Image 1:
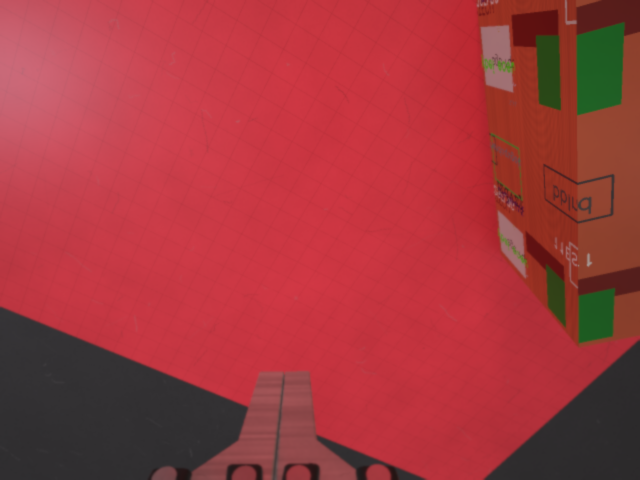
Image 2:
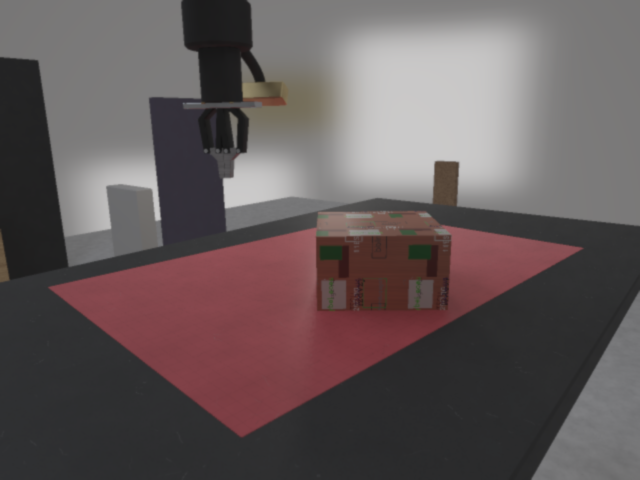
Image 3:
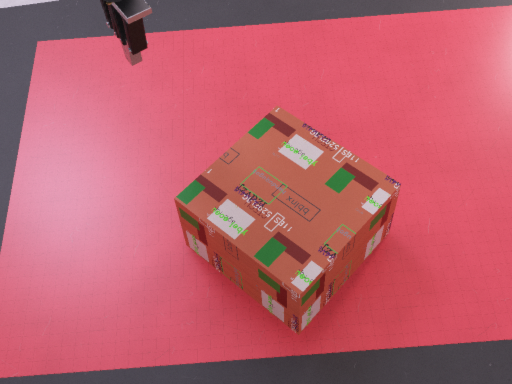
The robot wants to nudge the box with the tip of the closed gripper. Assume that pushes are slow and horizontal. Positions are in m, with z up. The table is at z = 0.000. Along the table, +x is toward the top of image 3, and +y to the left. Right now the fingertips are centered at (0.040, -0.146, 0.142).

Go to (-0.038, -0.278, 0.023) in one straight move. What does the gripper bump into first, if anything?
The box
